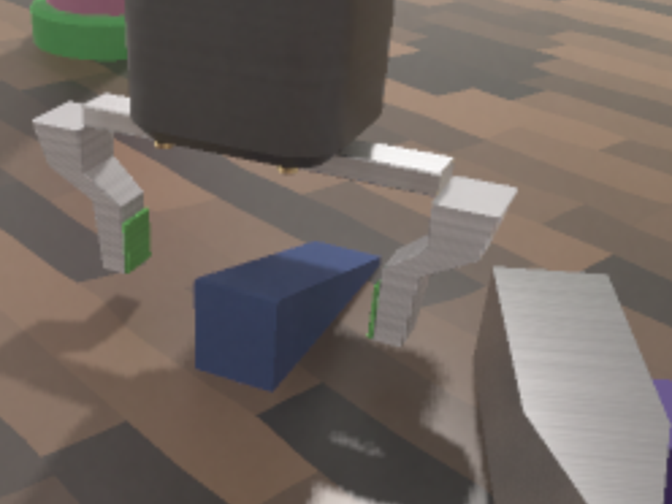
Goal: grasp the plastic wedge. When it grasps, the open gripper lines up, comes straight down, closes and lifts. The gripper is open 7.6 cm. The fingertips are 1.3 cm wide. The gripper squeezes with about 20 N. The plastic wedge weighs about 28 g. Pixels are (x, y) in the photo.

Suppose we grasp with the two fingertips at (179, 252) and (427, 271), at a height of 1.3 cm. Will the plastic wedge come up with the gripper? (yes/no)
no
